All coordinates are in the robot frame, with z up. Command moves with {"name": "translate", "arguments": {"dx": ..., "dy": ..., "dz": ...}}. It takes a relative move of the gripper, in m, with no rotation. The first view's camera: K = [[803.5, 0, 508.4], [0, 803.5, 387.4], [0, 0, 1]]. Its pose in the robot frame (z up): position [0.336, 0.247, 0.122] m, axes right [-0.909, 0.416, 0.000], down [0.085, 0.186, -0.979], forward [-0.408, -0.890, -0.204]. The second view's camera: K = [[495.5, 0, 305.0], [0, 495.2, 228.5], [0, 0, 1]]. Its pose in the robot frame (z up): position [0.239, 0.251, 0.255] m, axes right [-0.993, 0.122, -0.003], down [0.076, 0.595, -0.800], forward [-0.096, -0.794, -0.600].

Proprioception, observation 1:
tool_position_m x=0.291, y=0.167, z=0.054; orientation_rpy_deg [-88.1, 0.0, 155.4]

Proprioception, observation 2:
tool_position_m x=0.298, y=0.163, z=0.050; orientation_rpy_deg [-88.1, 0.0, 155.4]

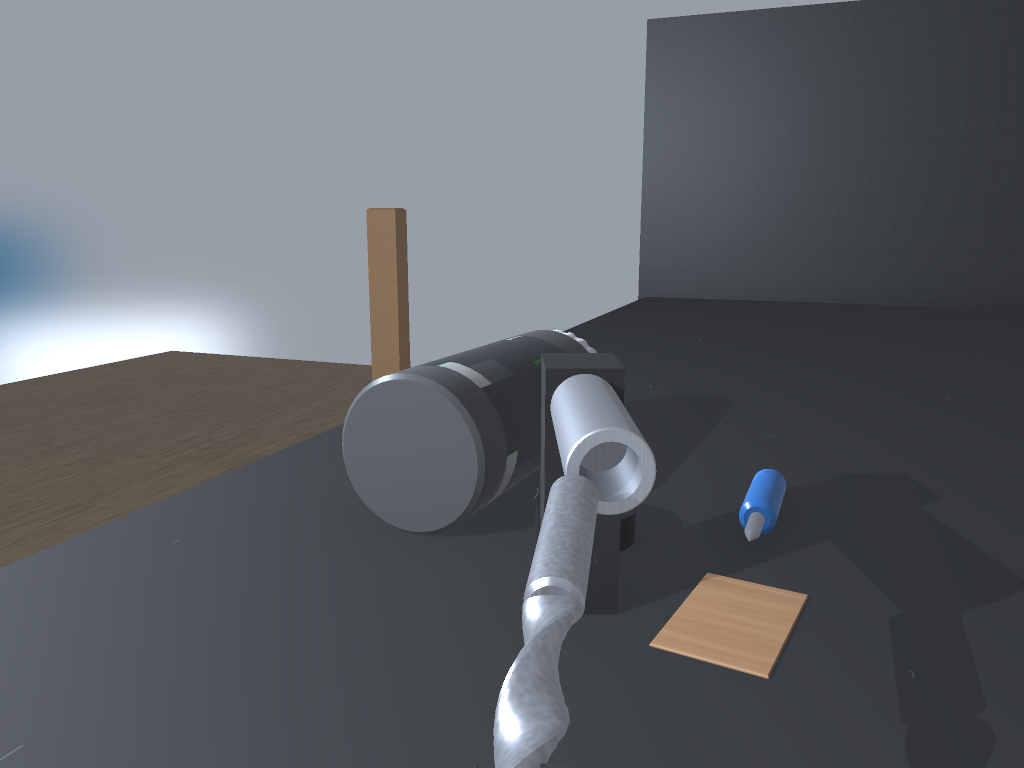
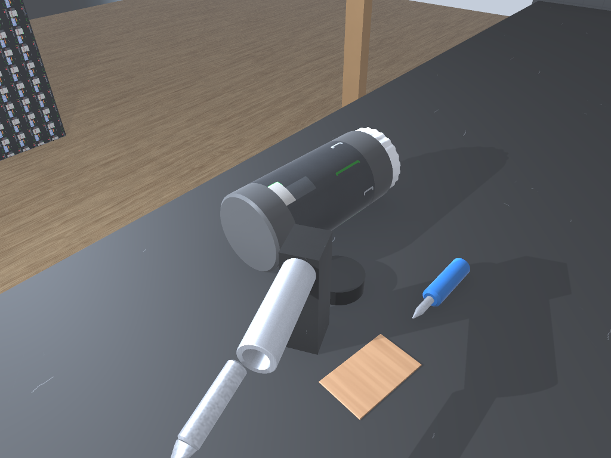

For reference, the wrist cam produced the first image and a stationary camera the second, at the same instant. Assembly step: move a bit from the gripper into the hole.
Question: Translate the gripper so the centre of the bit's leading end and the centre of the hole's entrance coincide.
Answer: {"name": "translate", "arguments": {"dx": -0.009, "dy": 0.001, "dz": 0.004}}
